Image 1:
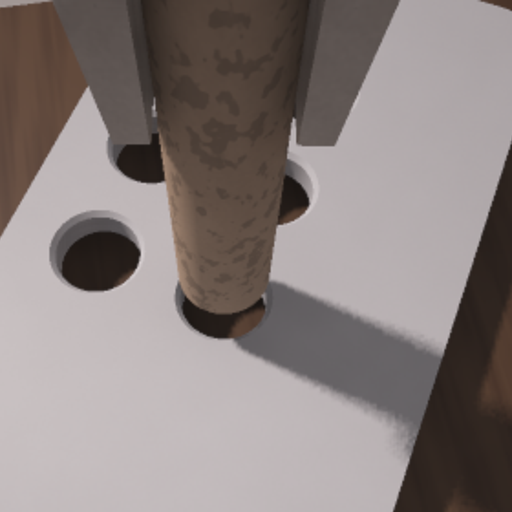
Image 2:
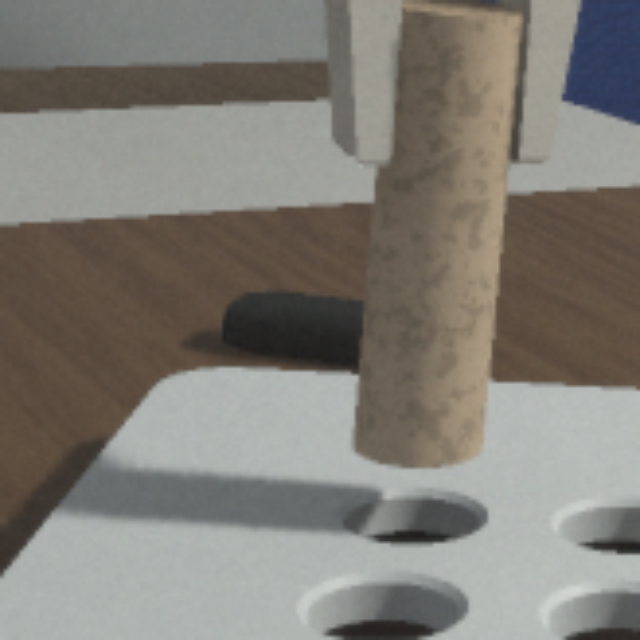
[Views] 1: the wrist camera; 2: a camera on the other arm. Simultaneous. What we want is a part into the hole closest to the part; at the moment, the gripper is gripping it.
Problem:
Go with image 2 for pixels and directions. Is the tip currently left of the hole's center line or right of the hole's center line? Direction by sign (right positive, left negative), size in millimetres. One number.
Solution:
-0.1
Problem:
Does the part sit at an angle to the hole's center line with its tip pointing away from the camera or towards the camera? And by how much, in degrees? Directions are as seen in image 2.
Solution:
0 degrees
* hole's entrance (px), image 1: (223, 296)
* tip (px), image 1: (224, 272)
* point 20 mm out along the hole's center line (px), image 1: (224, 240)
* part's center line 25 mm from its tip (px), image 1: (224, 182)
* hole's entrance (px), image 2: (413, 515)
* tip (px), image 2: (418, 445)
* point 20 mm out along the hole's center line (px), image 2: (424, 378)
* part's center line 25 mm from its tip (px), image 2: (433, 273)
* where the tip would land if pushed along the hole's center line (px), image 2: (412, 513)
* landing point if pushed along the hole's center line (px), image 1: (223, 298)
